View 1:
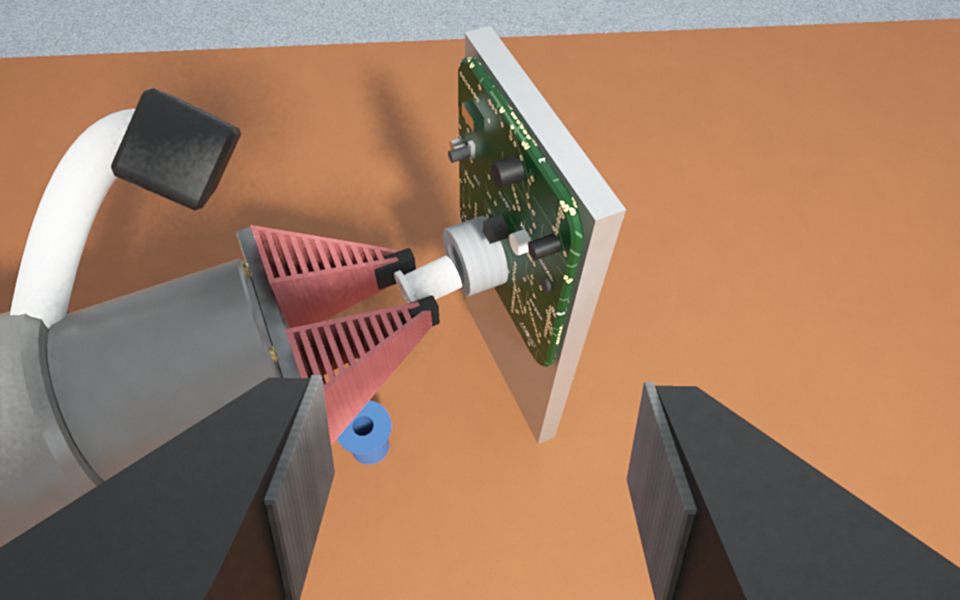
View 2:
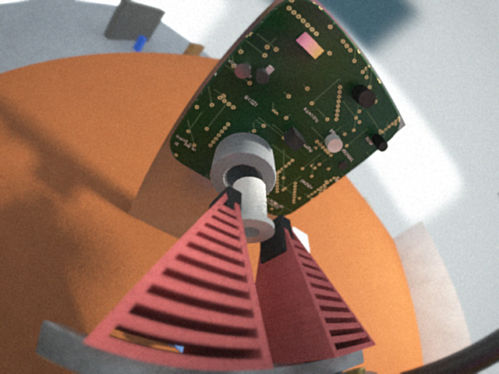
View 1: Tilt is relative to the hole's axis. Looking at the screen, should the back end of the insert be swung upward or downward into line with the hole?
upward
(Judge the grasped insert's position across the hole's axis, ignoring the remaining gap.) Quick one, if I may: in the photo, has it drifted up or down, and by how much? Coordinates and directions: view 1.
Down, 2.6 mm
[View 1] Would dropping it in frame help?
No
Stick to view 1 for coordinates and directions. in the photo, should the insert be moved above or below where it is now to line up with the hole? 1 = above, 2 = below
1
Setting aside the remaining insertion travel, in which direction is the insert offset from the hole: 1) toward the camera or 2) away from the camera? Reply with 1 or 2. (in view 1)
1
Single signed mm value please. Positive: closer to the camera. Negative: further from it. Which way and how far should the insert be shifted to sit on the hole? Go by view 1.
-1.8
